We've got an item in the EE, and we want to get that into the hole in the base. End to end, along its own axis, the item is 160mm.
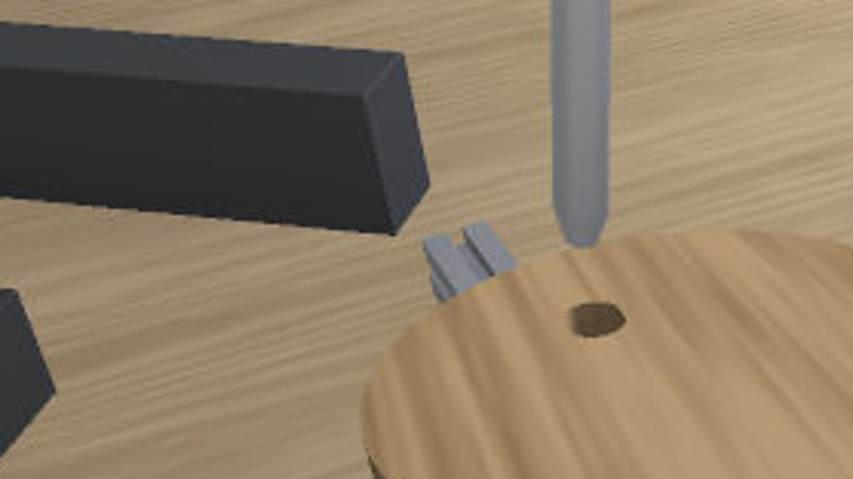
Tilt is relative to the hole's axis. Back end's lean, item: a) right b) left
a
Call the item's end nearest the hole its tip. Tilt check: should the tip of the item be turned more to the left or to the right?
right
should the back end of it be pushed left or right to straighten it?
left
